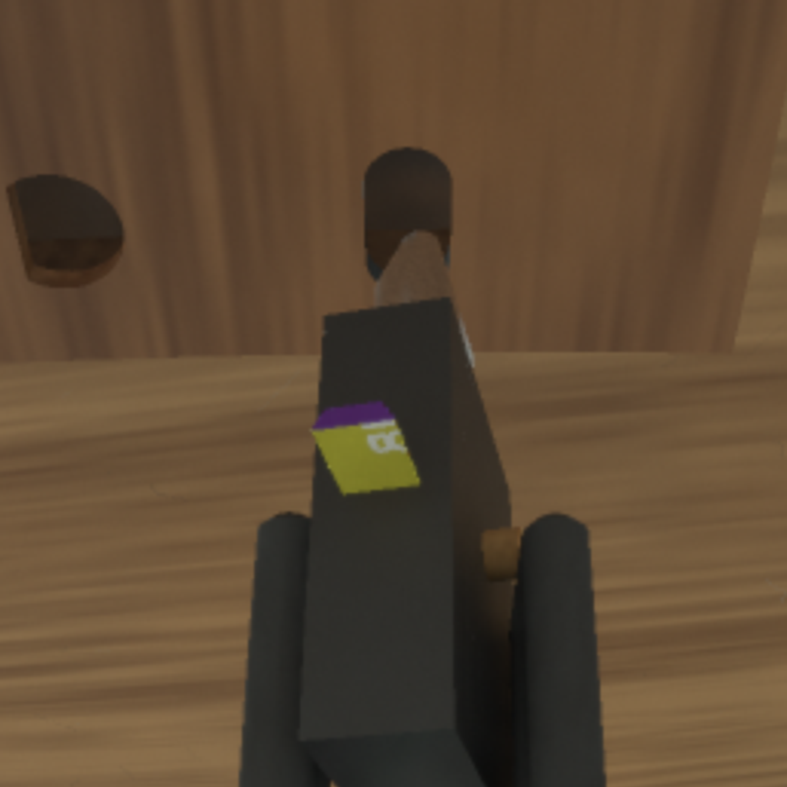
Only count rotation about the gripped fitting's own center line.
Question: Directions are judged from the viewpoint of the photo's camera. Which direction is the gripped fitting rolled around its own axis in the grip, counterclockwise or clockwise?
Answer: Counterclockwise
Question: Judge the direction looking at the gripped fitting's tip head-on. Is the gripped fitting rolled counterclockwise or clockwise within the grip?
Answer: Clockwise
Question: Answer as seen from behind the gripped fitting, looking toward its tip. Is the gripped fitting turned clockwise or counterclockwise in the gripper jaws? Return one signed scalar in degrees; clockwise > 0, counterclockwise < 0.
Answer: -13
